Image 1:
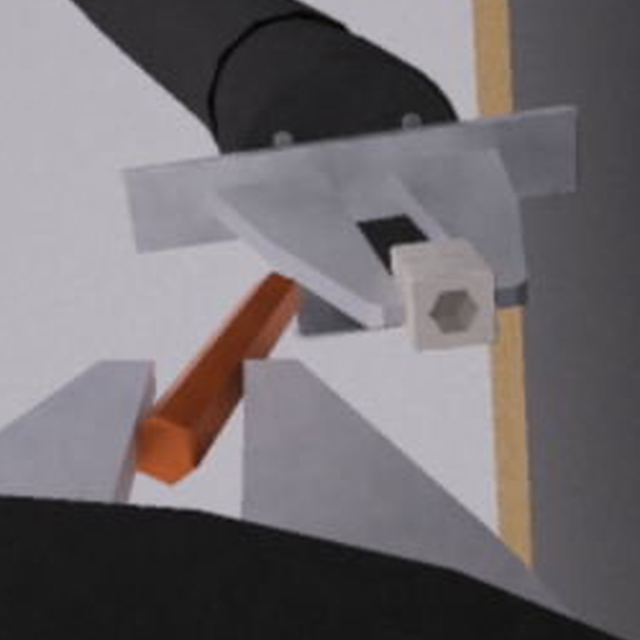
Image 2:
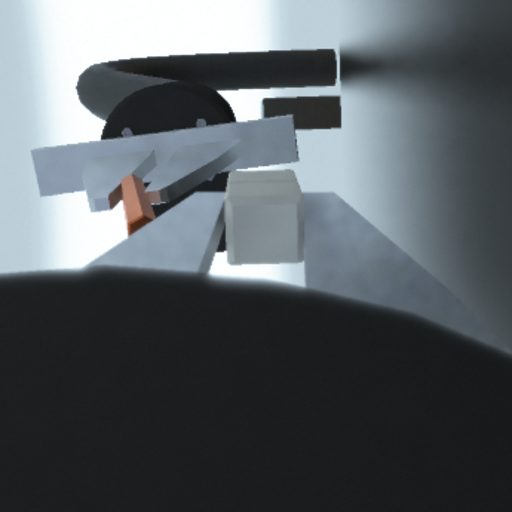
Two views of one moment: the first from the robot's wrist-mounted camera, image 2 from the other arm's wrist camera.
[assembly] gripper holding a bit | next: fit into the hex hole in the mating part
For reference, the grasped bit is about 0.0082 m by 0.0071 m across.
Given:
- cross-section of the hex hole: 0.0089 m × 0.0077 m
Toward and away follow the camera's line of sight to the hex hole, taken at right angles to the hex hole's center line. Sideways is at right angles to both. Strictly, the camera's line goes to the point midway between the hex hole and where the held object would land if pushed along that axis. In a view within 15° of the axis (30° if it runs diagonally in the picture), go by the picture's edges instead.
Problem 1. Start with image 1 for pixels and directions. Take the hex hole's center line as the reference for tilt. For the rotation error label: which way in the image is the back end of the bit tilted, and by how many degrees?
Left, 13°

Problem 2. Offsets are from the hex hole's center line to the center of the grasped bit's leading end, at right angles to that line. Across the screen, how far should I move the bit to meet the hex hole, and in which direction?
26 mm to the right

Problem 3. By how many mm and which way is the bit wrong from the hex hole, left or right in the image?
26 mm left

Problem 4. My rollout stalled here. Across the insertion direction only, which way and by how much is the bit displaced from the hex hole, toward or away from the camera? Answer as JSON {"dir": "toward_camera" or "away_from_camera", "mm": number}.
{"dir": "toward_camera", "mm": 19}

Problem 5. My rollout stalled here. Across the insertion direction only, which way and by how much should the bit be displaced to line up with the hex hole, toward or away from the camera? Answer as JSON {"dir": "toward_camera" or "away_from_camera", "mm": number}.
{"dir": "away_from_camera", "mm": 19}
